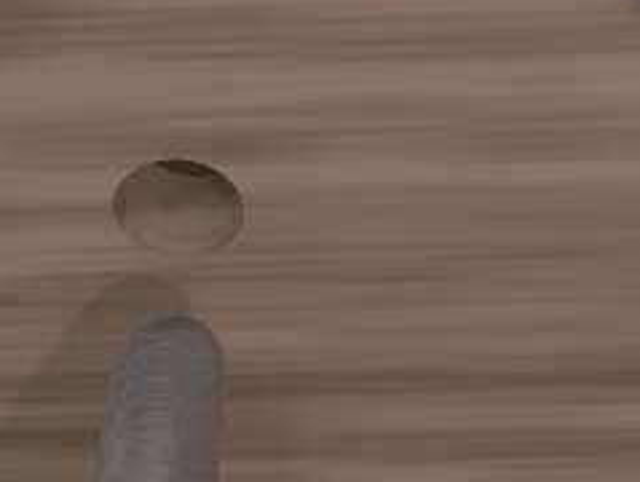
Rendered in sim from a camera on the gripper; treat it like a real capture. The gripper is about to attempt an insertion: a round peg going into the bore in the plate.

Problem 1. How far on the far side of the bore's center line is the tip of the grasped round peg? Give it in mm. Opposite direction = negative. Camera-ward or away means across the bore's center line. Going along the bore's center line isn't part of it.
5
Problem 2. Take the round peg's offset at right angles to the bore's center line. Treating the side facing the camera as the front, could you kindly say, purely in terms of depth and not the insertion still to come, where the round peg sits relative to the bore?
Behind it
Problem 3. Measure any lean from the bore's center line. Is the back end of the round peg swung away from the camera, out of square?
Yes
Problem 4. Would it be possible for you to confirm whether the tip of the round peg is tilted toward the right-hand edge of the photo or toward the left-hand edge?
It is tilted toward the left-hand edge.
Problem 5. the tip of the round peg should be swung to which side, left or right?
right
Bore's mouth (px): (178, 209)
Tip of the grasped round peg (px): (177, 324)
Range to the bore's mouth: 11.4 cm
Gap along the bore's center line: 6 mm
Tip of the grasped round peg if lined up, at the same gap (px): (164, 278)
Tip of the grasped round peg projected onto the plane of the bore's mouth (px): (190, 254)
